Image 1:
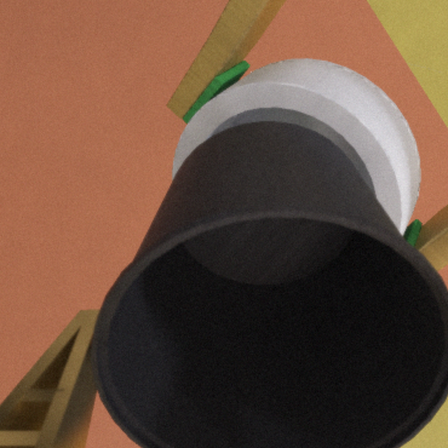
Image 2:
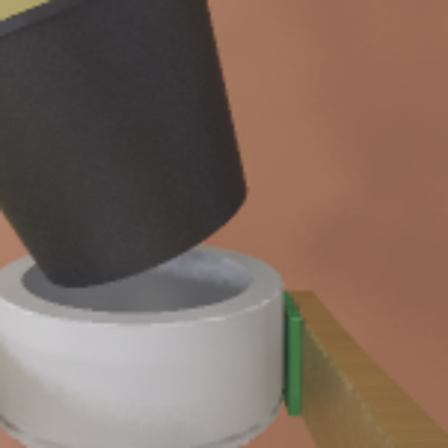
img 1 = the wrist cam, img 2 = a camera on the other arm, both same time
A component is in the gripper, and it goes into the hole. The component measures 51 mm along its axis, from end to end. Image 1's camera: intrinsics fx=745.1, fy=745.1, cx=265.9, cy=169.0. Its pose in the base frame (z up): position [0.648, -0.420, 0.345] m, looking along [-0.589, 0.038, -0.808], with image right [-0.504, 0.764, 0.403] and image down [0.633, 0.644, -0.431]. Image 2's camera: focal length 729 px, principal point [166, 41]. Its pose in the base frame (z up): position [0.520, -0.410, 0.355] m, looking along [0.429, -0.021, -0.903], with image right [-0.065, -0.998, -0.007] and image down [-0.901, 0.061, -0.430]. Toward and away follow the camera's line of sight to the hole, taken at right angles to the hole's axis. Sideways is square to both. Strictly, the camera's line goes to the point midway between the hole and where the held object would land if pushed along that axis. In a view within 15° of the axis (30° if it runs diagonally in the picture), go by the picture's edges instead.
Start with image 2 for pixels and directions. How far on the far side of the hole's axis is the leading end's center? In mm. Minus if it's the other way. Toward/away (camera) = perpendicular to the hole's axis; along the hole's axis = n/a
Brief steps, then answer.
Image 2: leading end at [145, 225], hole at [137, 274]
Image 1: leading end at [266, 208], hole at [281, 201]
Let g be the gap along the axis, d the offset away from image 2's camera, and s the offset to the right in image 2
s ≈ 1.6 mm
In image 2 it looks 9.9 mm out along the axis: 0.96 g + 0.27 d = 9.9
In image 1 it looks 3.5 mm out along the axis: 0.52 g + 0.85 d - 0.03 s = 3.5
Solving: g = 11.0 mm, d = -2.6 mm
Answer: -2.6
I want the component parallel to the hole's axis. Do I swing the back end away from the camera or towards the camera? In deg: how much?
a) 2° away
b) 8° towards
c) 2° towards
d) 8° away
d
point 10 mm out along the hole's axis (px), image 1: [267, 218]
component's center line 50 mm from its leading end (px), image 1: [277, 362]
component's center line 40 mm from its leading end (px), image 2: [72, 49]
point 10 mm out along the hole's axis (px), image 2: [138, 227]
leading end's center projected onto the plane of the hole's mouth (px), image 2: [145, 277]
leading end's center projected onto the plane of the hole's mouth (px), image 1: [282, 190]
